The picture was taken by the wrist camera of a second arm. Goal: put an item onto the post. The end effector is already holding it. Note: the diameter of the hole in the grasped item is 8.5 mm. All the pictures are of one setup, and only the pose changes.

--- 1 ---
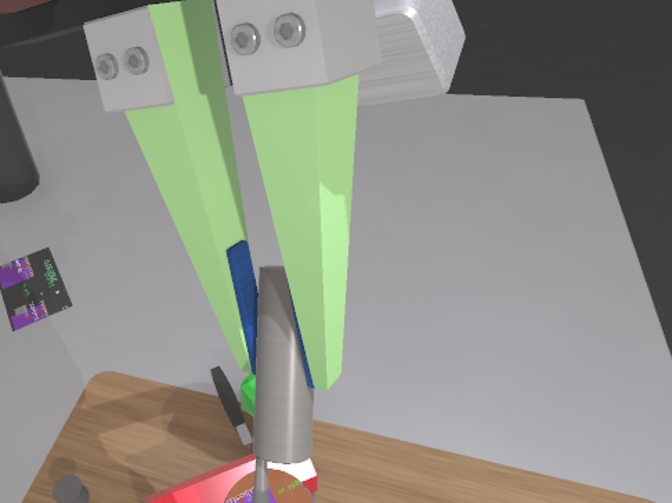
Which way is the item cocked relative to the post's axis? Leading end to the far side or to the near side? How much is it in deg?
Near side, 2°
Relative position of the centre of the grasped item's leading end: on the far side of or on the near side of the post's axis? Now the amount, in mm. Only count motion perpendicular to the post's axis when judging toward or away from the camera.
Far side, 1.3 mm
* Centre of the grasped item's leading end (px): [282, 453]
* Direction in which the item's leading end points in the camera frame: [-0.04, 1.00, -0.03]

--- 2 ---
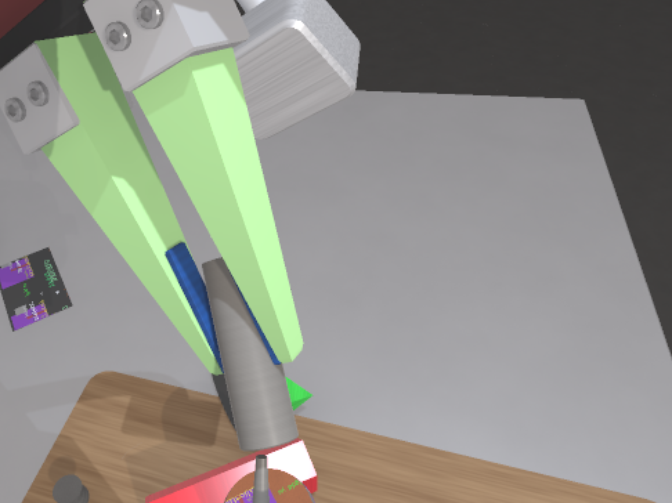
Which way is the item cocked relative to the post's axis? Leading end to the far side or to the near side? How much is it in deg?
Near side, 11°
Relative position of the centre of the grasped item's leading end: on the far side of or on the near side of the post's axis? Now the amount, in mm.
Near side, 1.7 mm
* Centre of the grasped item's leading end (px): [269, 442]
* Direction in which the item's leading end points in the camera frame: [0.22, 0.96, -0.20]

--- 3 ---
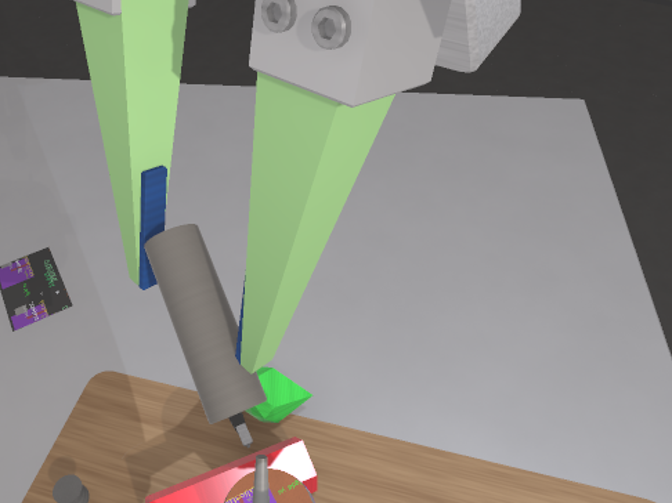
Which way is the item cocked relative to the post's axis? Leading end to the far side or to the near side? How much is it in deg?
Near side, 17°
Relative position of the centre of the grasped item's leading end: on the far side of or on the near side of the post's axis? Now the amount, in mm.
Near side, 6.1 mm
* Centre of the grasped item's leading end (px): [238, 412]
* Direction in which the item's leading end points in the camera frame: [0.38, 0.88, -0.28]

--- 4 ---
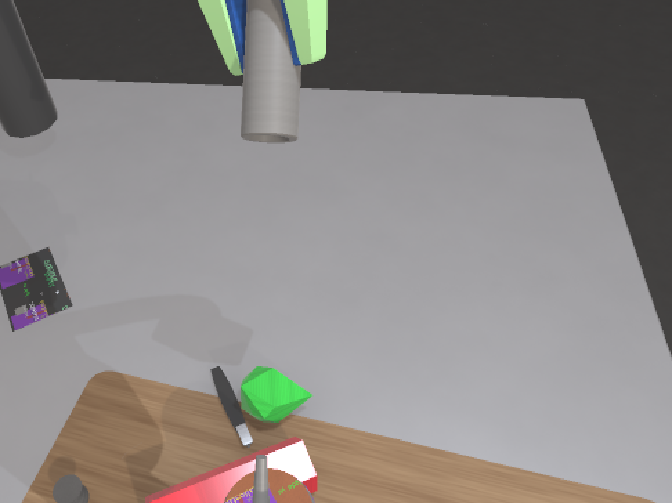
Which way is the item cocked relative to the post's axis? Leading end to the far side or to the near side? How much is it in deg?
Near side, 2°
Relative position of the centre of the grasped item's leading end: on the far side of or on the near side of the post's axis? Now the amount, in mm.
Far side, 3.3 mm
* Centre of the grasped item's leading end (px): [269, 138]
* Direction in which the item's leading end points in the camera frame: [-0.05, 1.00, -0.05]

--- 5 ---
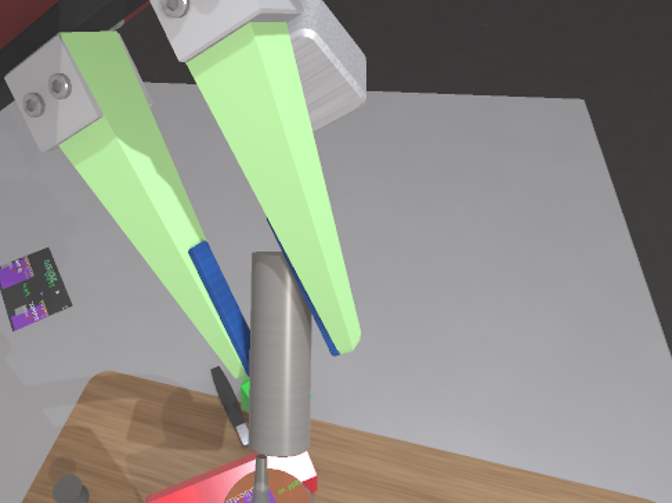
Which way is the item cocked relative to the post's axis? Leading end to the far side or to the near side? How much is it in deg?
0°
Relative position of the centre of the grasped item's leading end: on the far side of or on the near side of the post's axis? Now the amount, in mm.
Near side, 3.6 mm
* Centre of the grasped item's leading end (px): [278, 445]
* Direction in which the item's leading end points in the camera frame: [-0.02, 1.00, -0.01]

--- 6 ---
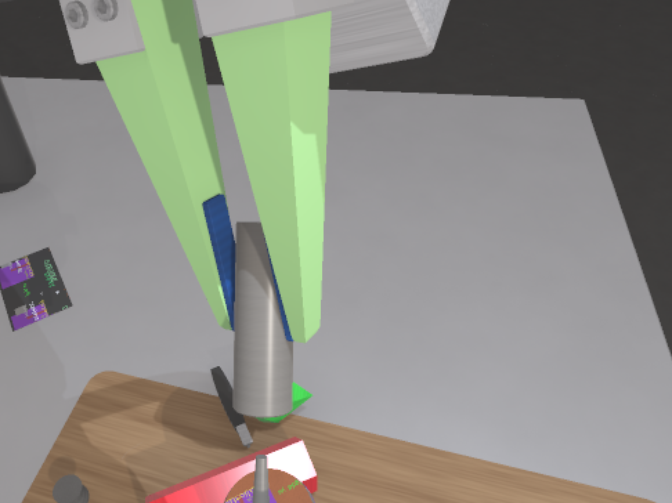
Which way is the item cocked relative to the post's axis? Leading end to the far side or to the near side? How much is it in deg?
0°
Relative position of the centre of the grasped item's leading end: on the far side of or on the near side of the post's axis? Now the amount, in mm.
0.0 mm
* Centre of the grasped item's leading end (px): [262, 408]
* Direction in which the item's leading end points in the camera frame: [-0.02, 1.00, -0.01]

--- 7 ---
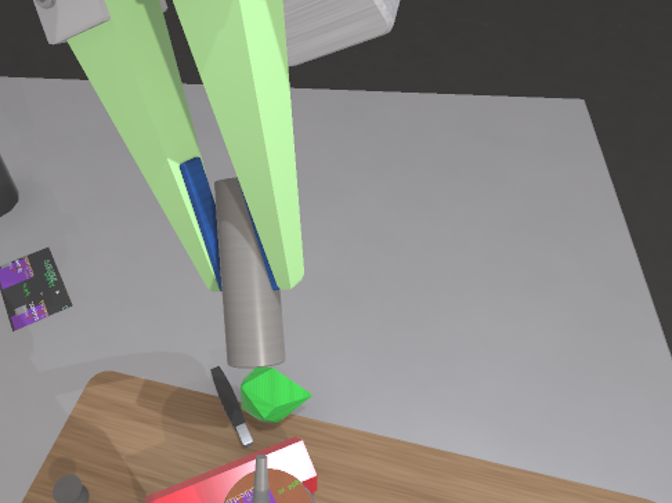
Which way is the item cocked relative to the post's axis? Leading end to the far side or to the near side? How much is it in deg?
Near side, 4°
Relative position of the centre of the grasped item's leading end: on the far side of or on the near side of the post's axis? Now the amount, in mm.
Far side, 1.1 mm
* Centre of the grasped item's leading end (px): [256, 362]
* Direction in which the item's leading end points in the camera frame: [0.08, 0.99, -0.09]

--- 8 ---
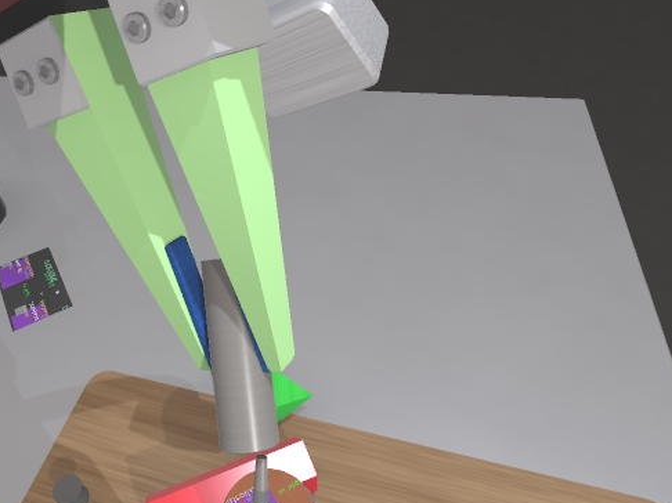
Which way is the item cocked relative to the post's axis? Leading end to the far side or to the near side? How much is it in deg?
Near side, 5°
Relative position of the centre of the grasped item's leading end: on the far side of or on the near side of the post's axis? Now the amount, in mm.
Near side, 1.0 mm
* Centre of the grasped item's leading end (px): [249, 445]
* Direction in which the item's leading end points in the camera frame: [0.11, 0.99, -0.11]
